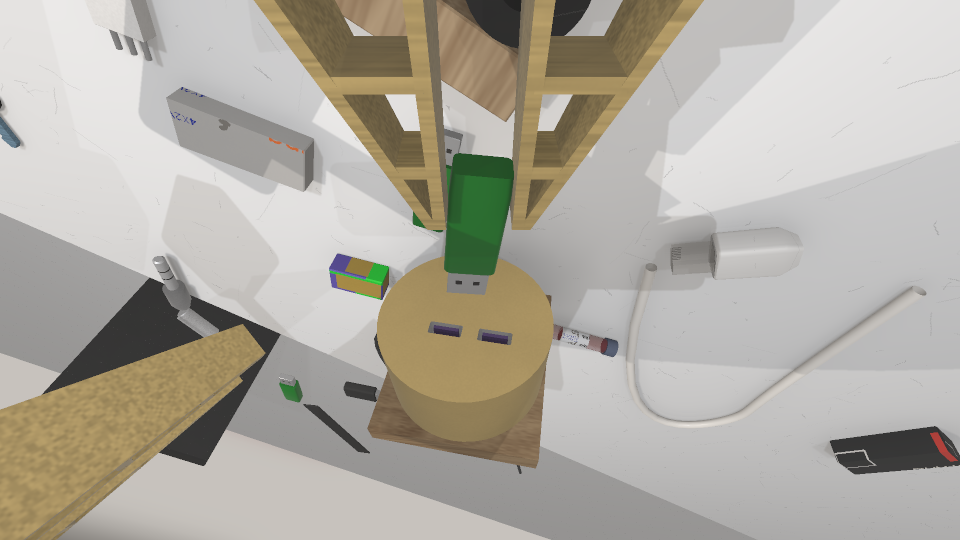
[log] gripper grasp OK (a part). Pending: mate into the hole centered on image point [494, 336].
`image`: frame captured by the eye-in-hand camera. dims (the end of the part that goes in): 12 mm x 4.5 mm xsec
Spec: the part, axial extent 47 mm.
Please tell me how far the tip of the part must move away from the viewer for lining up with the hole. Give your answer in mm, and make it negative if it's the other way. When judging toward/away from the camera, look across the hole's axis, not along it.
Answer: 0.3
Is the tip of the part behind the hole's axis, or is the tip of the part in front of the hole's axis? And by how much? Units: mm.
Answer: In front, 0.3 mm
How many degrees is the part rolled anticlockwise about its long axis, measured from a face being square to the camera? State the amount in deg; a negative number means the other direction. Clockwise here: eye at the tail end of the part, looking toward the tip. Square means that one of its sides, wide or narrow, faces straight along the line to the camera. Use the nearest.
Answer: 5
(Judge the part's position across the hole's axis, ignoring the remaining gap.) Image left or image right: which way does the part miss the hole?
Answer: Image left
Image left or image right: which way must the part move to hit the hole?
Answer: Image right
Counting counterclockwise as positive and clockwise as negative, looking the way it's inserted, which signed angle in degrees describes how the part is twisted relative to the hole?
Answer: 10°
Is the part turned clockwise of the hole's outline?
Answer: No.
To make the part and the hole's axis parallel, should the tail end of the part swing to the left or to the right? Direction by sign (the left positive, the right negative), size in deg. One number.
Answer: 6
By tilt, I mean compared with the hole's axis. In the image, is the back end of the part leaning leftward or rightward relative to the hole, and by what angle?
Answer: Rightward, 6°
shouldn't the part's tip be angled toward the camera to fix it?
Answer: yes
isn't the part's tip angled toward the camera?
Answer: no
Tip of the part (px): (466, 288)
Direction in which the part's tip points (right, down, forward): [-0.11, 0.63, 0.77]
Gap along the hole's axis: 29.1 mm
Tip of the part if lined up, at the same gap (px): (497, 287)
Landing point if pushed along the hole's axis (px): (468, 337)
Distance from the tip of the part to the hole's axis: 9.9 mm
